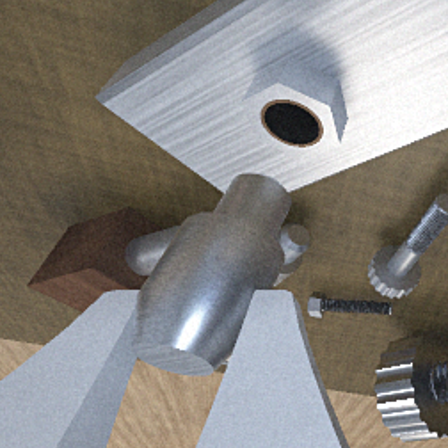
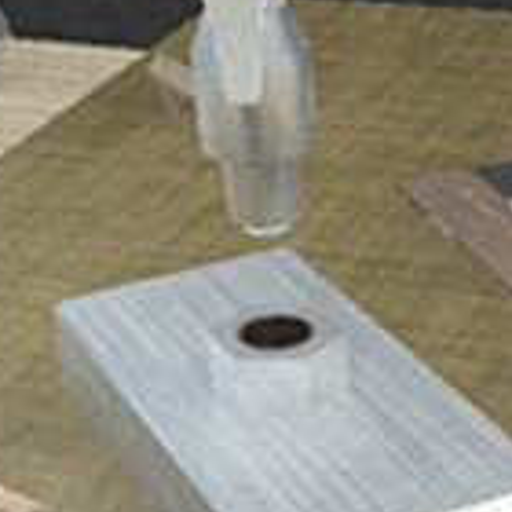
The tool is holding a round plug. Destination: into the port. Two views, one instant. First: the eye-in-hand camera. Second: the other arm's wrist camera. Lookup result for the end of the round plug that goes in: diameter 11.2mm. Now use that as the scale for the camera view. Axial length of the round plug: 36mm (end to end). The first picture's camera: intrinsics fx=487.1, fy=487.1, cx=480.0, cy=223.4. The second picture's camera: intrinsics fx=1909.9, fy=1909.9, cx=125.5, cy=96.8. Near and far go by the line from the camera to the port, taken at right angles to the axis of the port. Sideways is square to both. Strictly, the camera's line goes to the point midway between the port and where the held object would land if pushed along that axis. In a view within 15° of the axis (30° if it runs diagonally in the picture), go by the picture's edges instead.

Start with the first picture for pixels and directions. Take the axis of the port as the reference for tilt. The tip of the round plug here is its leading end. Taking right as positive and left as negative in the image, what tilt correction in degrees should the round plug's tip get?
-4°
